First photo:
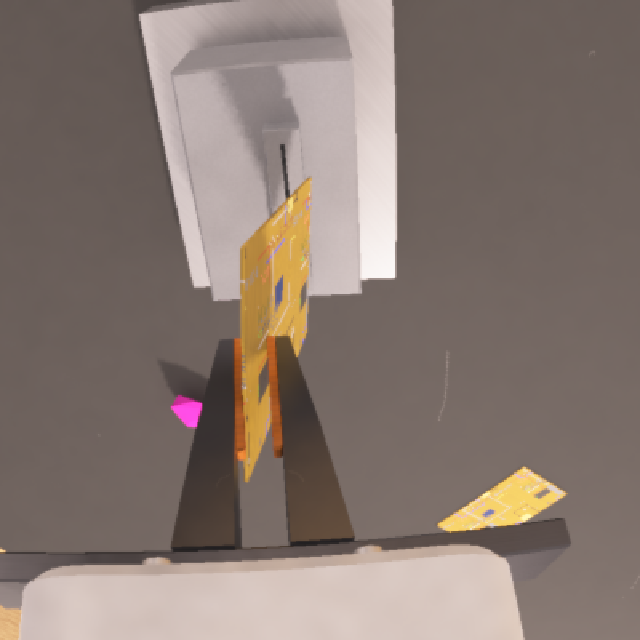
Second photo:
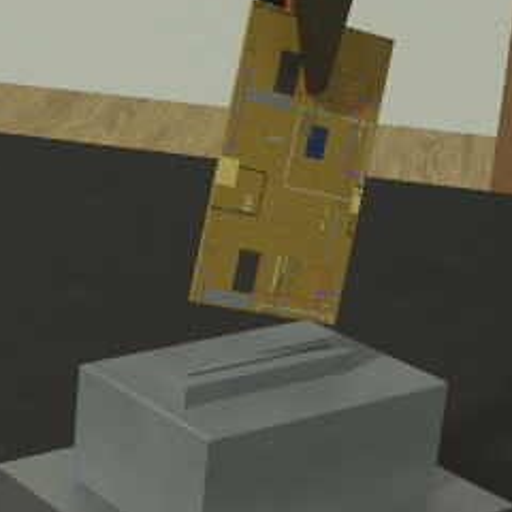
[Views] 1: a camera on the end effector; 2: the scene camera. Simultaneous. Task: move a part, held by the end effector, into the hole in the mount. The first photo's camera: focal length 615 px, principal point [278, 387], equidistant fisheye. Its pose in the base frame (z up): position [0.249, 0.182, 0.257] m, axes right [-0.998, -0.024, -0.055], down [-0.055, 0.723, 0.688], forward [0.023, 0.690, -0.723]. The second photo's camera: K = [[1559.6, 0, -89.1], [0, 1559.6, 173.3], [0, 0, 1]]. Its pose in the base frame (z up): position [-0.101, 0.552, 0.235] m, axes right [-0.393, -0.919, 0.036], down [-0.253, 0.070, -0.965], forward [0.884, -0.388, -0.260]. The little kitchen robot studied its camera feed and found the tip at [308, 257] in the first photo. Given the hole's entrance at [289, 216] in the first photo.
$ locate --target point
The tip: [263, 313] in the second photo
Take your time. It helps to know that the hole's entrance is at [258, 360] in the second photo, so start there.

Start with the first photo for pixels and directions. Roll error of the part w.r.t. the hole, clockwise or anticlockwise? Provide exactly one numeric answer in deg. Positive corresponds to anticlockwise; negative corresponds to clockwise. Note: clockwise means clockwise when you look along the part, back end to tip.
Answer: -4

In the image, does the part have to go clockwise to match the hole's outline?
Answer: No.

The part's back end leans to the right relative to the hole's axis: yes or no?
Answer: no

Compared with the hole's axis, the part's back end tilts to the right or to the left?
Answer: left

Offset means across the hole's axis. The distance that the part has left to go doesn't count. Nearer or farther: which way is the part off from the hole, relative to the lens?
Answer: Farther

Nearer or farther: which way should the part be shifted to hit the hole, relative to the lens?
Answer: Nearer

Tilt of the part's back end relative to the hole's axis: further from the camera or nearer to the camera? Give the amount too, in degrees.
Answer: nearer, 14°

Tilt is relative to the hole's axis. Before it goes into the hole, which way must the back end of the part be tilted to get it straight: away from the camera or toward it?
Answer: The back end must be tilted 14° away from the camera.
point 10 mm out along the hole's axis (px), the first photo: [288, 230]
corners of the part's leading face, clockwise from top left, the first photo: [308, 180], [311, 180], [307, 328], [304, 328]
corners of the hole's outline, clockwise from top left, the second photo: [187, 374], [322, 345], [326, 347], [190, 376]
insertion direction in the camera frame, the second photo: [-0.04, 0.96, 0.26]
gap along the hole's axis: 17.9 mm
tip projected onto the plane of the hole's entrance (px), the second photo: [257, 371]
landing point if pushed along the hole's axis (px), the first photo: [308, 230]

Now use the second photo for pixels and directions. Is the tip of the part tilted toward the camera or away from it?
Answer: toward

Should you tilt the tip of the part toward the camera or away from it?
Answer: away
